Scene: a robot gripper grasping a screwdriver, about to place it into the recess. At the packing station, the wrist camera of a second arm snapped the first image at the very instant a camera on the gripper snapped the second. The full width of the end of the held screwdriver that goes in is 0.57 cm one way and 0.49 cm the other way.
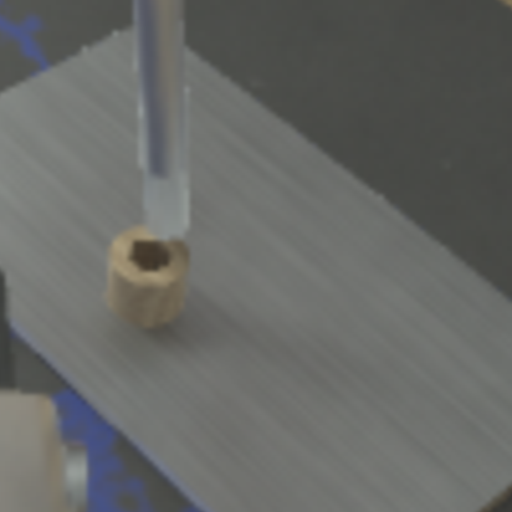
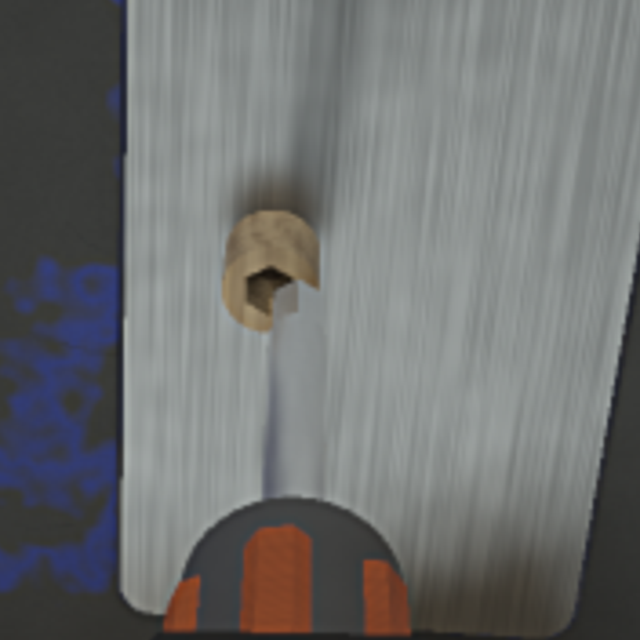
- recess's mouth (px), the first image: [150, 255]
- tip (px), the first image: [167, 229]
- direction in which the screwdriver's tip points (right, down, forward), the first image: [0.13, 0.78, 0.61]
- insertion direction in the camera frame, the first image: [0.04, 0.69, 0.73]
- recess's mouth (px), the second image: [270, 291]
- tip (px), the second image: [297, 303]
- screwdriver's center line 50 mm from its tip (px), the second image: [293, 516]
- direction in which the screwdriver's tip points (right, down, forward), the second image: [0.03, -0.51, 0.86]
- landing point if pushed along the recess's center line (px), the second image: [298, 290]
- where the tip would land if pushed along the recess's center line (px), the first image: [165, 243]
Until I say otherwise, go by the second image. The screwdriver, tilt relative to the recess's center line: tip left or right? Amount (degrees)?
left, 1°
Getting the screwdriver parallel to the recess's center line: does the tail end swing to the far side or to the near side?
far side
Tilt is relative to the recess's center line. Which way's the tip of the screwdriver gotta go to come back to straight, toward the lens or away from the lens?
Toward
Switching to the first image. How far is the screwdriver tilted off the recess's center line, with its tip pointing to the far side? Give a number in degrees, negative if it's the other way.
-8
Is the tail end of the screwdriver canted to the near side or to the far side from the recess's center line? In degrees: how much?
far side, 8°
